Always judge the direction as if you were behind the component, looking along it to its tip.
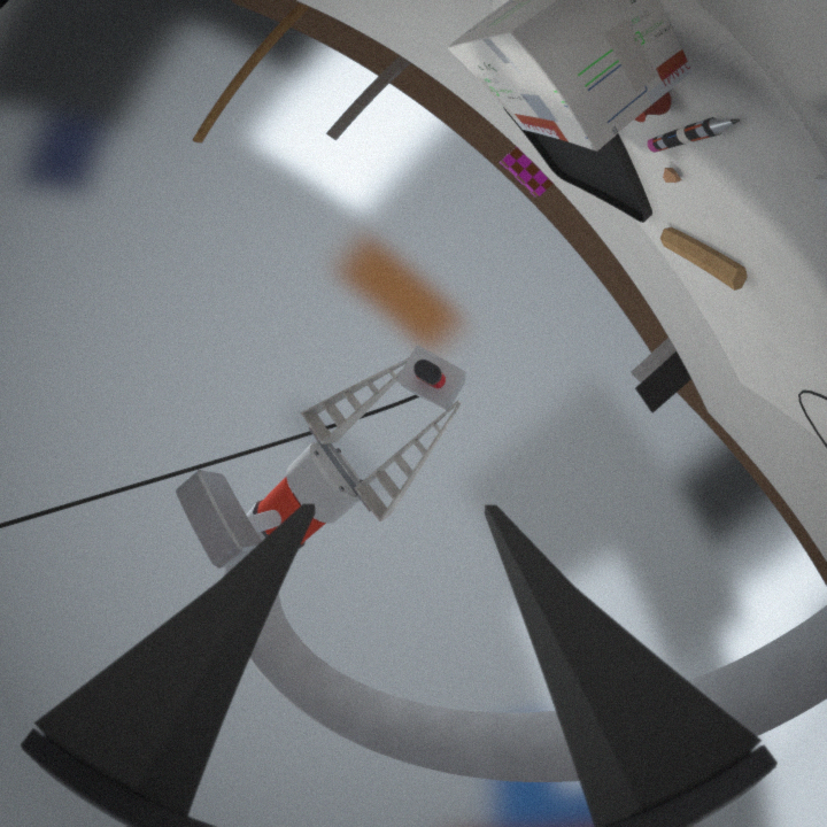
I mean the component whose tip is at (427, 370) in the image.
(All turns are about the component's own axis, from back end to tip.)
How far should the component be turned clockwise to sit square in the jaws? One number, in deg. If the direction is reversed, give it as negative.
-20
